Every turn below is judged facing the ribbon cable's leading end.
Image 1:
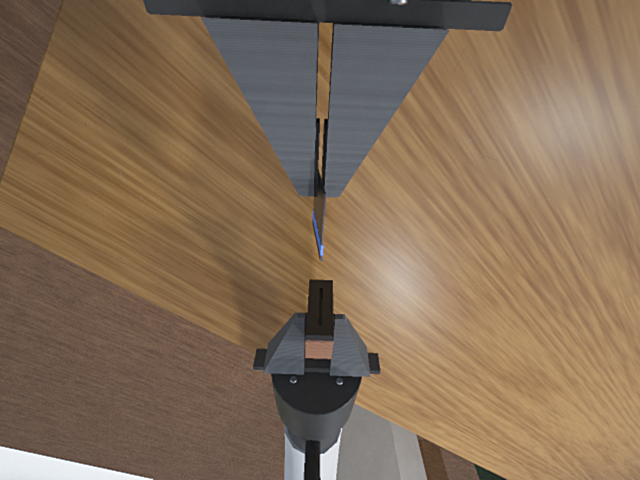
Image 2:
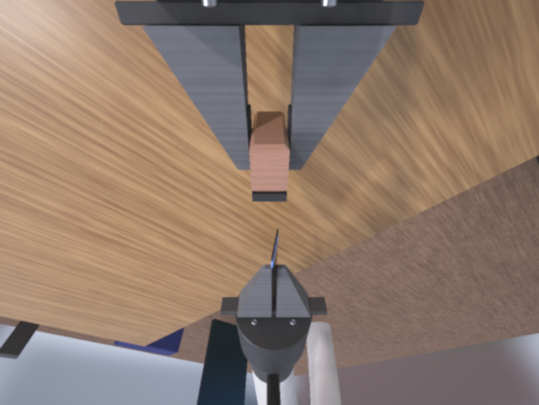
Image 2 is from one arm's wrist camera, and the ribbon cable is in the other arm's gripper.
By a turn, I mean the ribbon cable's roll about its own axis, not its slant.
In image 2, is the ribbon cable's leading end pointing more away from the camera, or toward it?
Toward
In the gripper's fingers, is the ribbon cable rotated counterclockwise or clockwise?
Clockwise
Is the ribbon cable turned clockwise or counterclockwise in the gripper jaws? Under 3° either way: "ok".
Clockwise
